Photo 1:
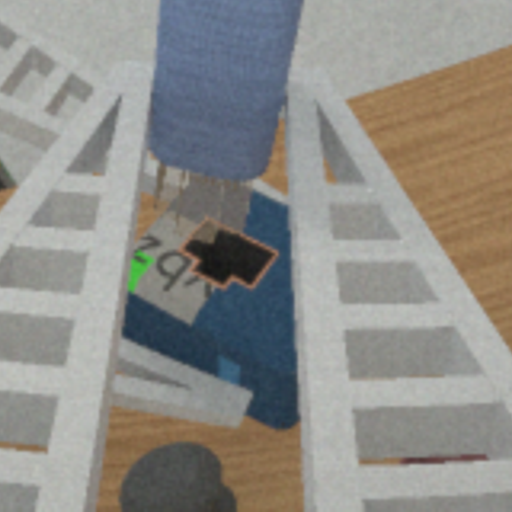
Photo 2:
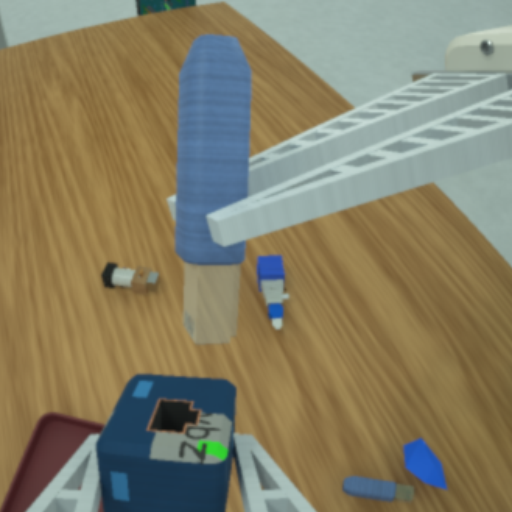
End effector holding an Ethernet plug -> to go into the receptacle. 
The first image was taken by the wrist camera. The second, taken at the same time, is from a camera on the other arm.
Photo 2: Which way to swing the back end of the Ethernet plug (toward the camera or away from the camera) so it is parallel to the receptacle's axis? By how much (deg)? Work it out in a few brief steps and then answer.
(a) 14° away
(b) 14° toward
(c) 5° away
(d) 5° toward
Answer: If it were straight, the Ethernet plug would be seen about 66° from end-on
It's seen about 71° from end-on
Its back end leans 71 - 66 = 5° away from the camera, so its leading end points toward the camera
Final answer: d

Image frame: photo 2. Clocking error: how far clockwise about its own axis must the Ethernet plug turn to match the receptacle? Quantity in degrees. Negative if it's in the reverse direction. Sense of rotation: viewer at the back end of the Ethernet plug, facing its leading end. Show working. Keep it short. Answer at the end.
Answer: Across its leading end, its midline runs from (183, 335) to (227, 333)
Matched to the receptacle, that would run from (182, 332) to (228, 336)
So it's rolled about 20° counterclockwise
Final answer: 20

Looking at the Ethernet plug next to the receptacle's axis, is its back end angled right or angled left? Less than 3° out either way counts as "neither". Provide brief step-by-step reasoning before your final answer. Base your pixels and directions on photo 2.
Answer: Leading end at (205, 334)
50 mm back along its center line: (214, 67)
If it were straight, that would be at (203, 64)
The difference has a component of 11.5 px right
At about 5.65 px/mm, that's 11.5 / 5.65 = 2.0 mm
Its back end leans asin(2.0 / 50) = 2° that way, so its leading end points left
Final answer: neither

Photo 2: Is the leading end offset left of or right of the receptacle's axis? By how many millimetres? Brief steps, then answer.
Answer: Leading end at (205, 334), receptacle at (171, 415)
Gap along the axis ≈ 19.4 mm
Pushed straight in, it lands at (204, 418)
Its miss has a component of 33.6 px right
Scale that way ≈ 4.77 px/mm
Offset = 33.6 / 4.77 = 7.0 mm
Final answer: right, 7.0 mm

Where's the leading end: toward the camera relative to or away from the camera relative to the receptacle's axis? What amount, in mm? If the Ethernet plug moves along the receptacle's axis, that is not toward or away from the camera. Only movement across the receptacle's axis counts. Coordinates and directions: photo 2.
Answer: toward, 1.3 mm

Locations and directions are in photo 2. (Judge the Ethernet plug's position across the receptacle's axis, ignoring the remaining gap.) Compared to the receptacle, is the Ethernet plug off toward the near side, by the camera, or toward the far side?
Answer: Toward the near side, 1.3 mm.

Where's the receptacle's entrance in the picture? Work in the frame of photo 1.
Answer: (228, 252)

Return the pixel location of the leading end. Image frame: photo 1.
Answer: (202, 206)

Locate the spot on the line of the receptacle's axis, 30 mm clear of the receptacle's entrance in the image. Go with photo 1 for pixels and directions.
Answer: (236, 120)

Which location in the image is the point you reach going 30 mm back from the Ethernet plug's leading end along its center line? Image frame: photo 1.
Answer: (224, 60)

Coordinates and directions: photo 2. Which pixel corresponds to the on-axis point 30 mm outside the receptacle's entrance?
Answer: (167, 280)

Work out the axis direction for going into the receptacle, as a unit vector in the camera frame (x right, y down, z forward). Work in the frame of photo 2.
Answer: [0.02, 0.95, 0.30]

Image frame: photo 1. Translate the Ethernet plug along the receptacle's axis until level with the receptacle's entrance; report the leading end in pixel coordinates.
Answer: (200, 284)
